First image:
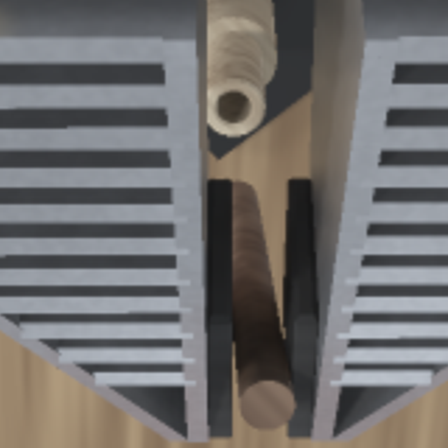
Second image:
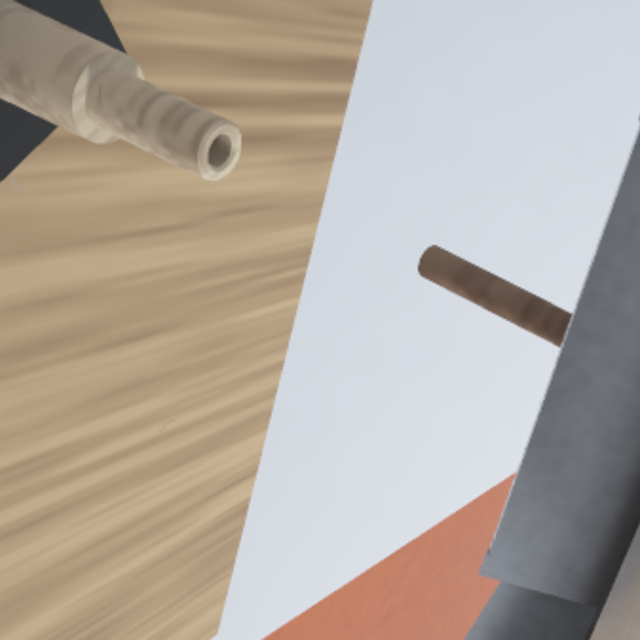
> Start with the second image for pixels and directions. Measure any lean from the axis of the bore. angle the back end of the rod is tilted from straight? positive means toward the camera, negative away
+9.0°

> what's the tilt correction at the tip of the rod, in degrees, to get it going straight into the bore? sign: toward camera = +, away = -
+9.0°

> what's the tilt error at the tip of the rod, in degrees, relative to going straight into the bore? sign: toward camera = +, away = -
-9.0°

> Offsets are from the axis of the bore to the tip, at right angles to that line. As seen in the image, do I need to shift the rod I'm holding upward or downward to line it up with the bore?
upward

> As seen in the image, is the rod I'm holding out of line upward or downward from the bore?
downward

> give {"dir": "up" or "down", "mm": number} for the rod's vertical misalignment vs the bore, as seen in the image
{"dir": "down", "mm": 1}

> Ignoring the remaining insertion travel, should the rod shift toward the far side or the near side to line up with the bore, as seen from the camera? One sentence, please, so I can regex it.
It should shift toward the far side.

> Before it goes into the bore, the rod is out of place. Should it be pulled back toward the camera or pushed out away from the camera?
Pushed out
